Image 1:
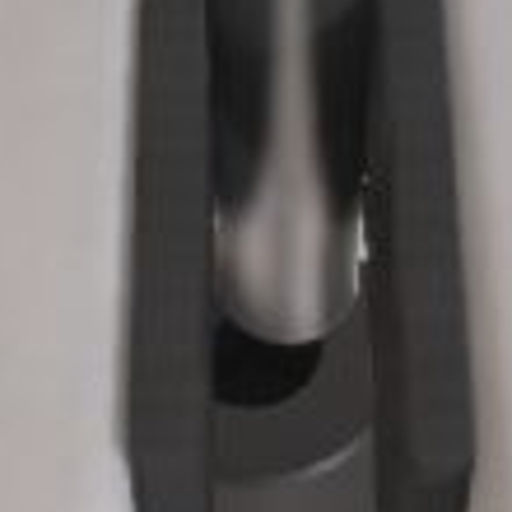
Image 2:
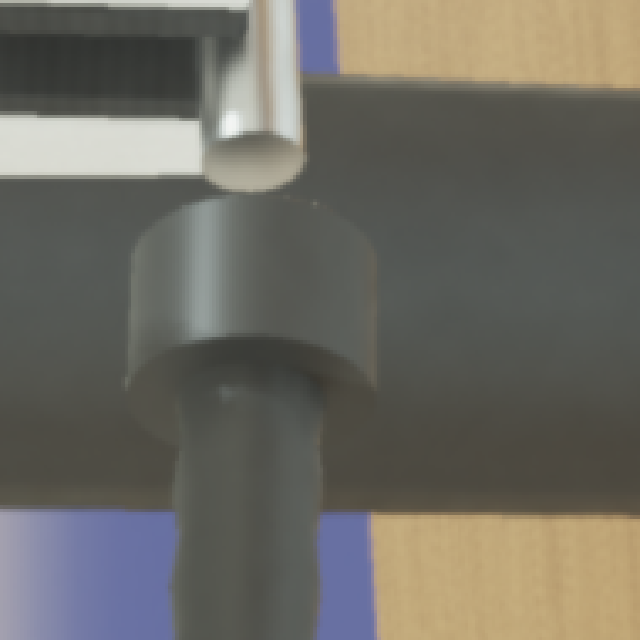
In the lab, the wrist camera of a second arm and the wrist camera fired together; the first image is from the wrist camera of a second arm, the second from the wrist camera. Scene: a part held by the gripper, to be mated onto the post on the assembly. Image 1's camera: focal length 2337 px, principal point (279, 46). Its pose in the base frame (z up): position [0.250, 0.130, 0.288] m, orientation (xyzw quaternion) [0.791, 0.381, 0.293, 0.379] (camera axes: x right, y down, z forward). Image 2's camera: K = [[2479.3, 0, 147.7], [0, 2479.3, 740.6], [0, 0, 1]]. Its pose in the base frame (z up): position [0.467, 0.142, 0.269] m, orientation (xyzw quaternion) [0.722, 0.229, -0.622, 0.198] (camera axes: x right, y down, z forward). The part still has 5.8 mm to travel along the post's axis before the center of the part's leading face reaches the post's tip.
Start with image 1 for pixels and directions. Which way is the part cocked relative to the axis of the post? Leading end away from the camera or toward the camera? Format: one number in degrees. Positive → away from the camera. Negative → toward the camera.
4
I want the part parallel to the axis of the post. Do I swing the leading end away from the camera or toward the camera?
toward
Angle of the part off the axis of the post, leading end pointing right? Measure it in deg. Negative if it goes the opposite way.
-1
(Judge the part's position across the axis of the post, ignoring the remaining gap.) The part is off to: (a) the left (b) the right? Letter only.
a
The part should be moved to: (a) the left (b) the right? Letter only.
b
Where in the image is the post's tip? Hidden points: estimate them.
(287, 280)
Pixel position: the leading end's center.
(250, 344)
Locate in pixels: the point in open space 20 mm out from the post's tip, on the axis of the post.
(286, 474)
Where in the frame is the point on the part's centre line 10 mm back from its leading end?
(255, 452)
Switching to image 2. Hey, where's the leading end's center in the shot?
(254, 261)
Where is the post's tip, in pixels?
(252, 161)
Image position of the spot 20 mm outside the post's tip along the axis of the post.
(267, 465)
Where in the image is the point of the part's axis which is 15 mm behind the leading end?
(248, 489)
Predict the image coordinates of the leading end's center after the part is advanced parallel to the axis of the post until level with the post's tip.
(250, 178)
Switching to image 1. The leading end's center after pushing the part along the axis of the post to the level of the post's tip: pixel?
(249, 283)
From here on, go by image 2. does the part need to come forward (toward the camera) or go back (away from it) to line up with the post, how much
forward, 1.7 mm
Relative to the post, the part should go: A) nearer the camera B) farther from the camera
A
